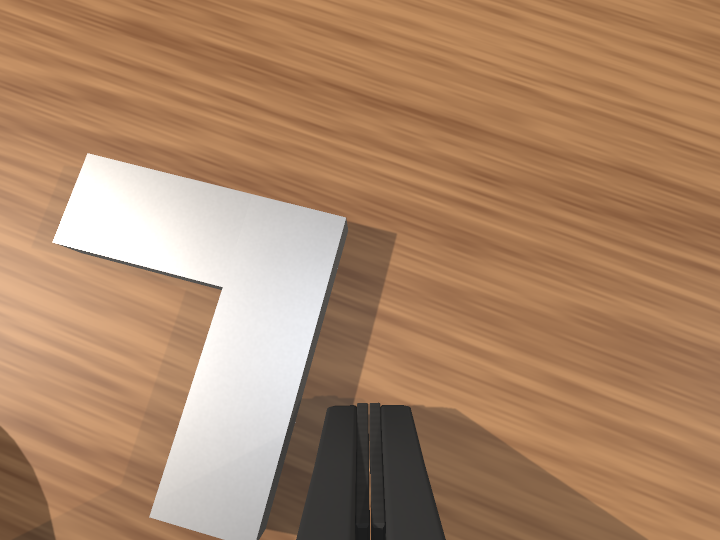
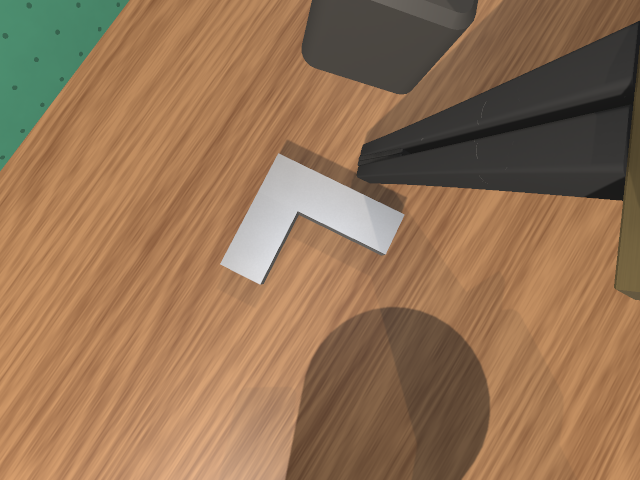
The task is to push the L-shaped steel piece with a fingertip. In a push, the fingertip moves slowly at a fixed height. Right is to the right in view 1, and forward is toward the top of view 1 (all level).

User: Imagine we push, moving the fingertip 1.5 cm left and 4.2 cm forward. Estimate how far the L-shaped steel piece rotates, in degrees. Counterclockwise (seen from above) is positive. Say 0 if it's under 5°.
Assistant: 14

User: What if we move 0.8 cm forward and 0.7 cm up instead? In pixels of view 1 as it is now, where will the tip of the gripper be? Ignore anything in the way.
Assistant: (369, 383)

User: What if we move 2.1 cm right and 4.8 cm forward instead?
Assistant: (457, 208)
